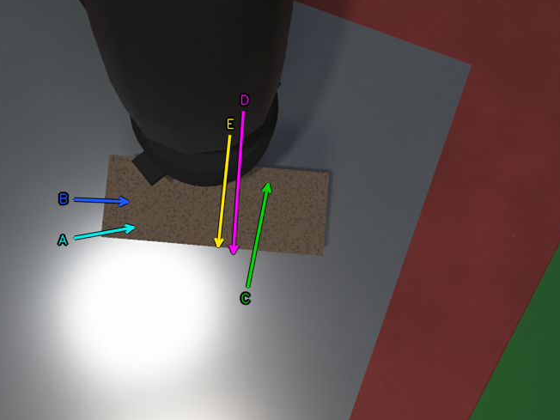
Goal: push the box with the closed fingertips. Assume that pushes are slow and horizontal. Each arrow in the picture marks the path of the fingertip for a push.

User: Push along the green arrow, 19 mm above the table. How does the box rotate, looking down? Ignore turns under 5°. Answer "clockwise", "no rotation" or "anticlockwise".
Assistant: anticlockwise

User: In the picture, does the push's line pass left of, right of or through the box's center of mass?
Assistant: Right of it

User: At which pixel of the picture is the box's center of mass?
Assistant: (216, 207)

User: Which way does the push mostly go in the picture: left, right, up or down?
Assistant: up

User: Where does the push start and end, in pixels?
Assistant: From (247, 286) to (268, 184)
